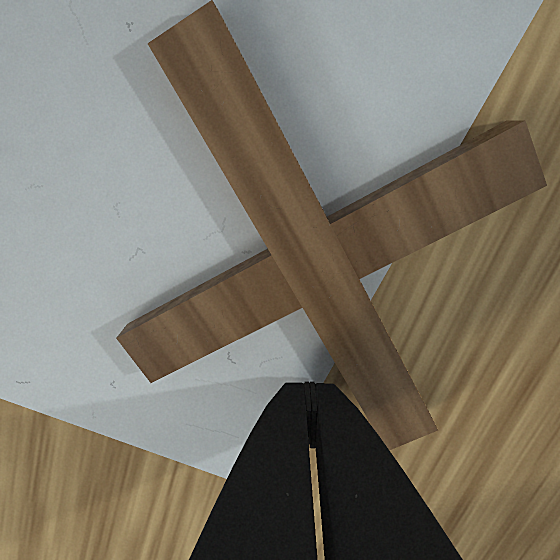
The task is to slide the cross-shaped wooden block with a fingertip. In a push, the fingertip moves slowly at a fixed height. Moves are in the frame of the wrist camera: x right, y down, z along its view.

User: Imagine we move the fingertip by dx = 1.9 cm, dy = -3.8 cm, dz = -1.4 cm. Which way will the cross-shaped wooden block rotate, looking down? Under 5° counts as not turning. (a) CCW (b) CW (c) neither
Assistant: a
